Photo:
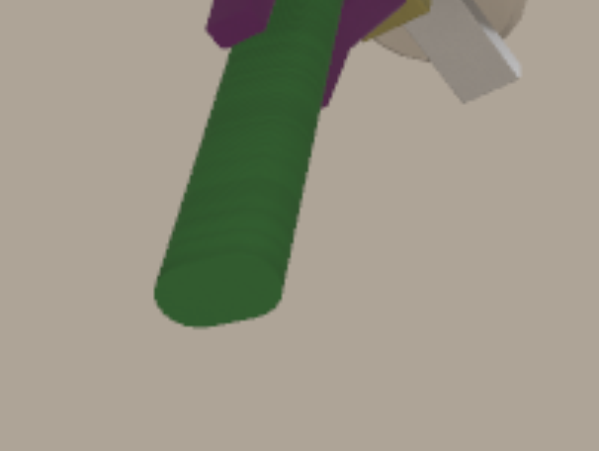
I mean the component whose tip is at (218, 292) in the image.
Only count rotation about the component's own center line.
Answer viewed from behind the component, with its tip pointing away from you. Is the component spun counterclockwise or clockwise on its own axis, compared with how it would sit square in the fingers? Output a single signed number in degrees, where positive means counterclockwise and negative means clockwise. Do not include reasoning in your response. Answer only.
16
